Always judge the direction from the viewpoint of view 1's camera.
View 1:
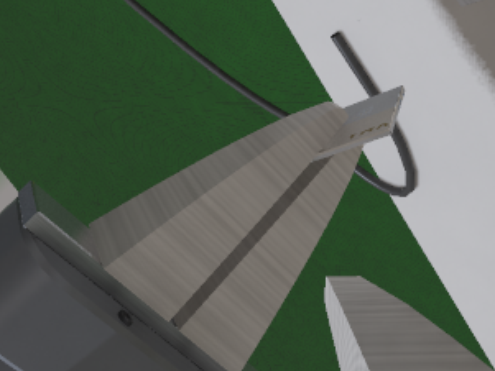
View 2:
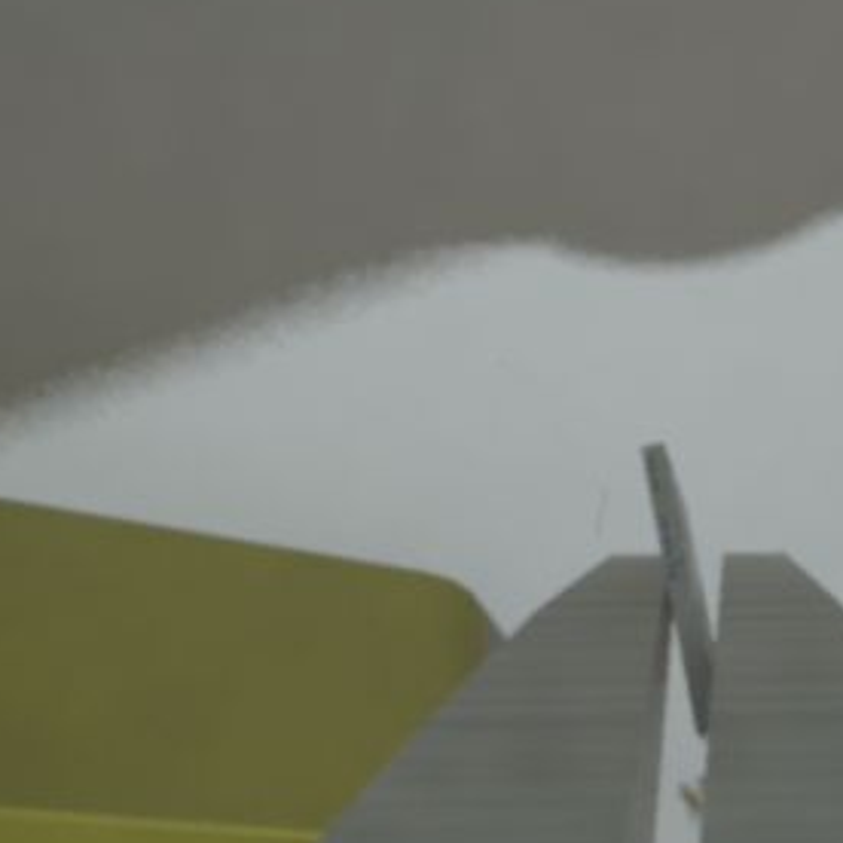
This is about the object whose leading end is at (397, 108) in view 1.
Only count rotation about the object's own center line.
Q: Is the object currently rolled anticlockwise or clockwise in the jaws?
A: clockwise

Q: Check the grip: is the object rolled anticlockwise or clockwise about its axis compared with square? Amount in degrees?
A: 12° clockwise
